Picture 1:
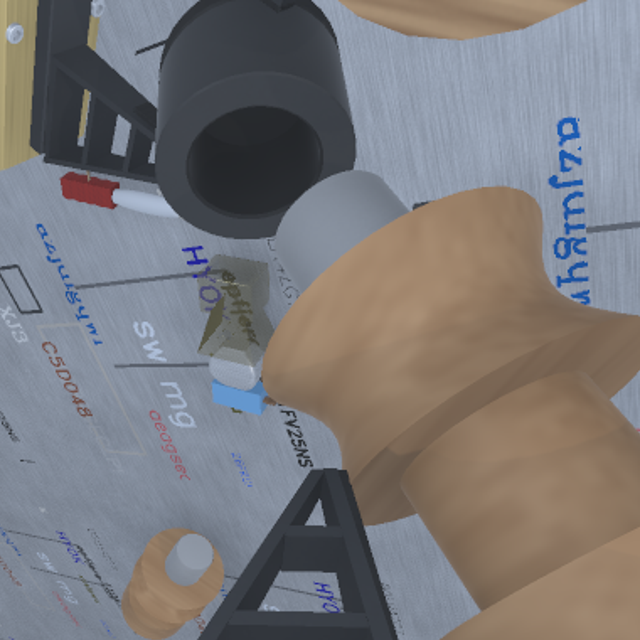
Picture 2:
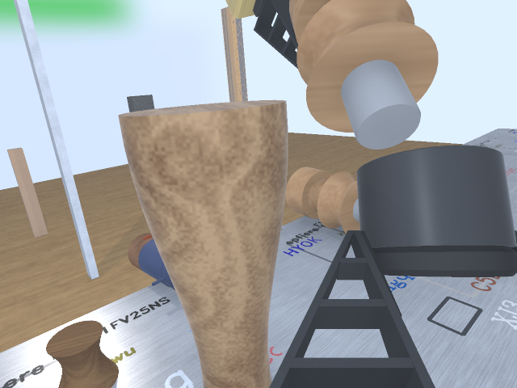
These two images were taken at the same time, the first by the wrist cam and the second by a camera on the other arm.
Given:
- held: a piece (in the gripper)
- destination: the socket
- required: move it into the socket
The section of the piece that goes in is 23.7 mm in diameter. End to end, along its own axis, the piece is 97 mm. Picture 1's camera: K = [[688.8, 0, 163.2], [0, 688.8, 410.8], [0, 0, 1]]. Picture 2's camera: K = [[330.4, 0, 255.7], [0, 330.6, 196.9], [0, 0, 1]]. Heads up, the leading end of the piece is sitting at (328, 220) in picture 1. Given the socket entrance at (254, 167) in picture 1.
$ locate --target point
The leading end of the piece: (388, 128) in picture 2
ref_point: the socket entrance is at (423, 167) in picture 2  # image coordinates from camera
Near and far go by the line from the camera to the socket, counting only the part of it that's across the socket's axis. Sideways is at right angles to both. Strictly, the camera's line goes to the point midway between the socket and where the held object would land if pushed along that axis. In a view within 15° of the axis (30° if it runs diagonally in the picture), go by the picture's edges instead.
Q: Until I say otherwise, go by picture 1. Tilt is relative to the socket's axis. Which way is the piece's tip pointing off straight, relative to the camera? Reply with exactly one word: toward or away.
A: toward

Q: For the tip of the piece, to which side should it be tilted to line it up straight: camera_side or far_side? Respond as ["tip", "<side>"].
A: ["tip", "far_side"]

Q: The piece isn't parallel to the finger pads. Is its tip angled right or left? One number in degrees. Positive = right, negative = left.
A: -23.7
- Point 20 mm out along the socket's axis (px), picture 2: (417, 109)
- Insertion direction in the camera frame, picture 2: [0.00, 0.98, -0.19]

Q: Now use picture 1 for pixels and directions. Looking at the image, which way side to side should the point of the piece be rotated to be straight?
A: Right
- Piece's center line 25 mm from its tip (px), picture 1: (399, 314)

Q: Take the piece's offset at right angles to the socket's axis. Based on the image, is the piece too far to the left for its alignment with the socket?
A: No

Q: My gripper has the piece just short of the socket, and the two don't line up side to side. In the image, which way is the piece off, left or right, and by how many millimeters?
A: Right, 13.3 mm
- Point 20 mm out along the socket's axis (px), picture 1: (258, 235)
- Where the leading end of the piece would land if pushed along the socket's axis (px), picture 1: (319, 158)
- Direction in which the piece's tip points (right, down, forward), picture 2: [0.08, 0.82, -0.56]
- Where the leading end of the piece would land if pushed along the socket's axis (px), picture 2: (392, 176)

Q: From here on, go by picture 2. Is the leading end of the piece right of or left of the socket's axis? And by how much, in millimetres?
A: 9.9 mm left

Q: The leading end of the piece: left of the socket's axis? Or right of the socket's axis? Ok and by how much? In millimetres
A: 9.9 mm left
